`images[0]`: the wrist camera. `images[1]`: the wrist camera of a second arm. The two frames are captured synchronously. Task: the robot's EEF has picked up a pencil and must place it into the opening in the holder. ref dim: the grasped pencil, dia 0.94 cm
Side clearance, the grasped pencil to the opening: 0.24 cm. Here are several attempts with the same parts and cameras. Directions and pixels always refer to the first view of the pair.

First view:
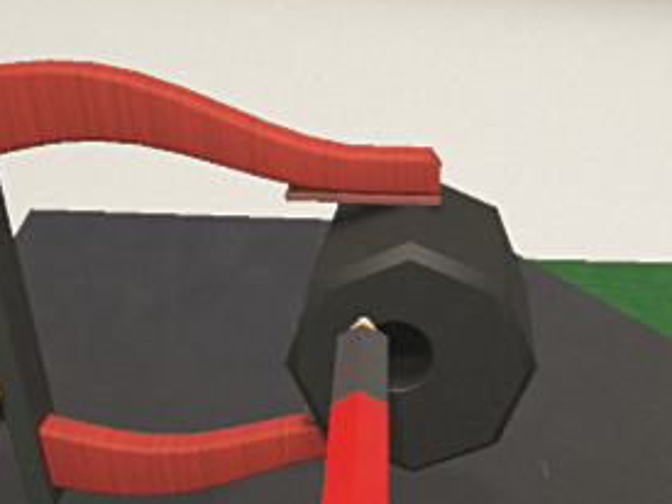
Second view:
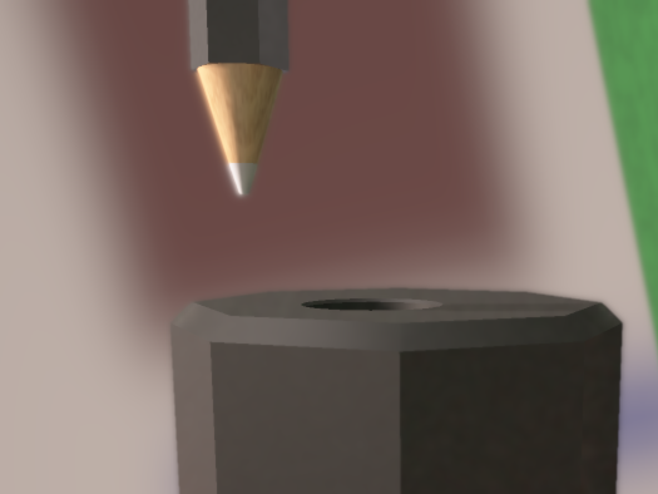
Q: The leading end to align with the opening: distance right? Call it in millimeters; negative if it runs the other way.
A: 7
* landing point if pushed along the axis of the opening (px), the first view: x=368, y=295
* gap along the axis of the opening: 11 mm

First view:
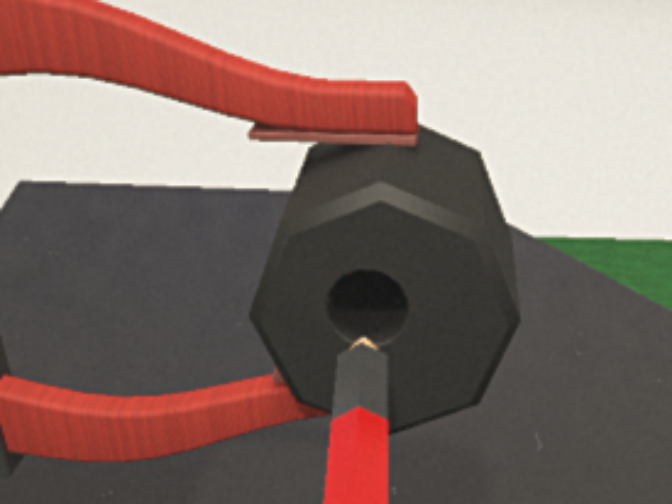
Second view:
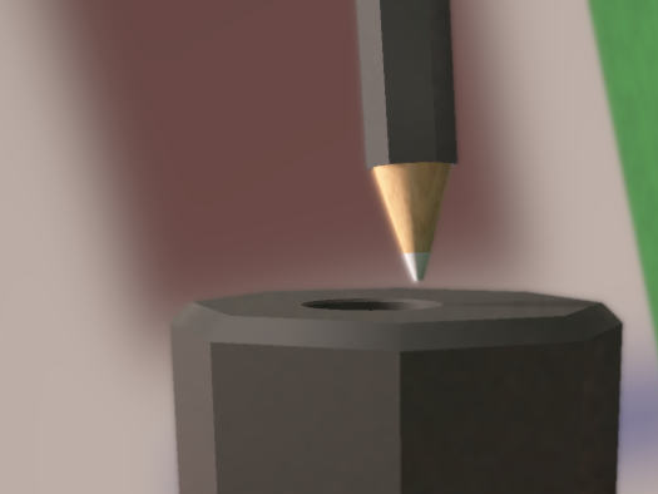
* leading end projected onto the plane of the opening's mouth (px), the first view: x=365, y=334
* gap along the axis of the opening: 2 mm

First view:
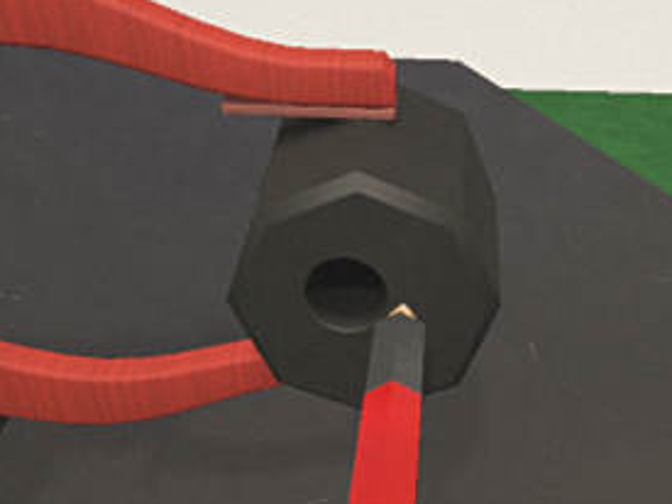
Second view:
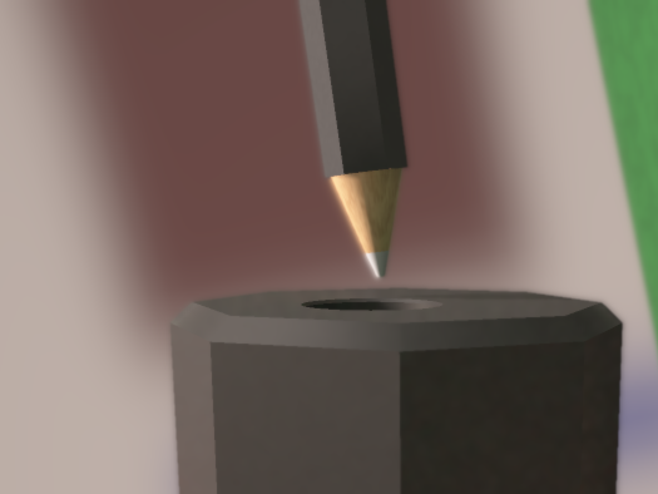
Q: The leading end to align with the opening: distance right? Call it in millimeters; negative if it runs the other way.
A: -10
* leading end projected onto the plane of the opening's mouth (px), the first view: x=403, y=300
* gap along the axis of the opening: 2 mm

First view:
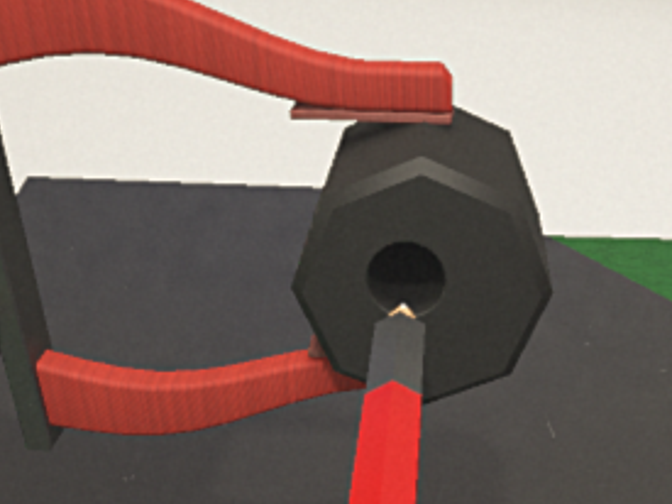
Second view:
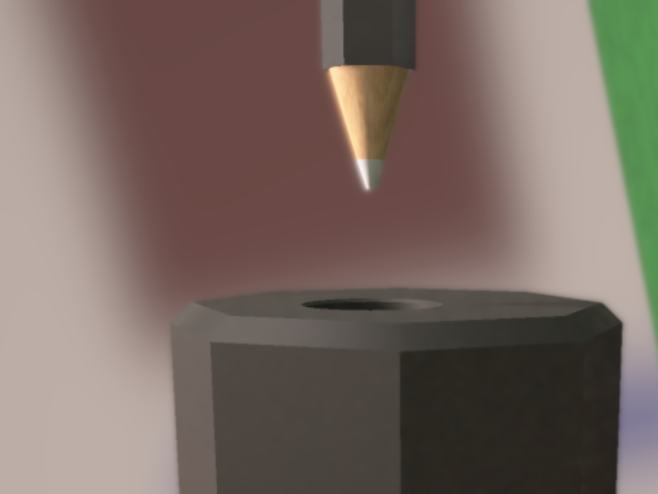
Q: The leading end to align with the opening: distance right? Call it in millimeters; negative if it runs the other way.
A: 0
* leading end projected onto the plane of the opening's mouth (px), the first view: x=406, y=280
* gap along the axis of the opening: 12 mm

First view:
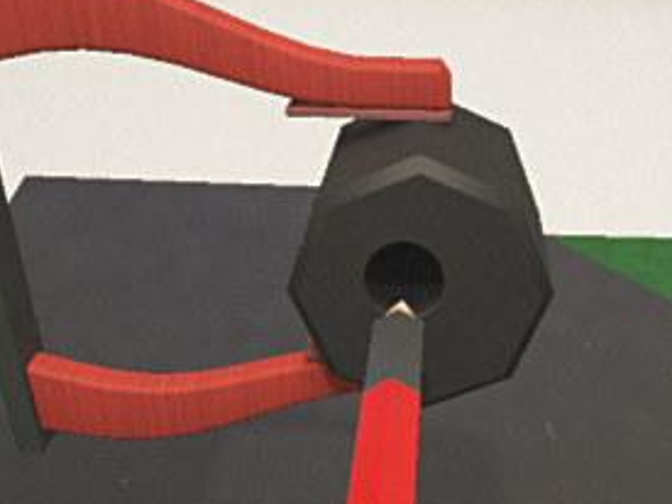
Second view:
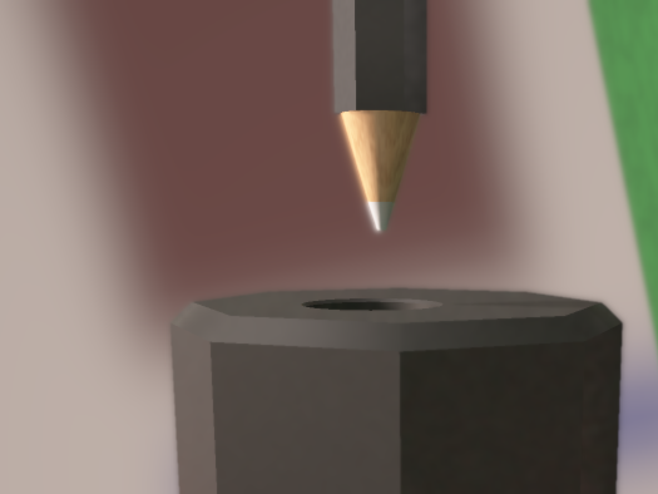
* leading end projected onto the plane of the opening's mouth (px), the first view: x=403, y=287
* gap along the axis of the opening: 8 mm

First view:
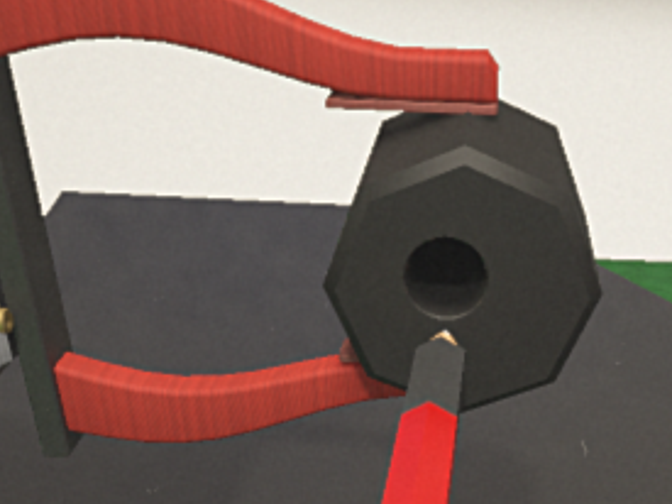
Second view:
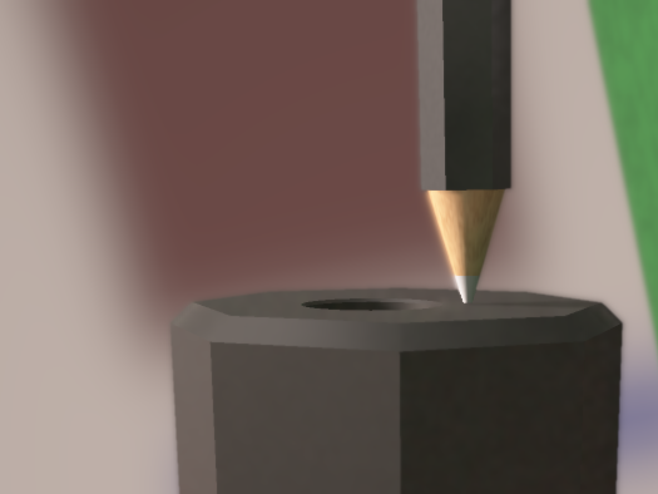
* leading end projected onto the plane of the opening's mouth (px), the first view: x=445, y=333
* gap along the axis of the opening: 0 mm
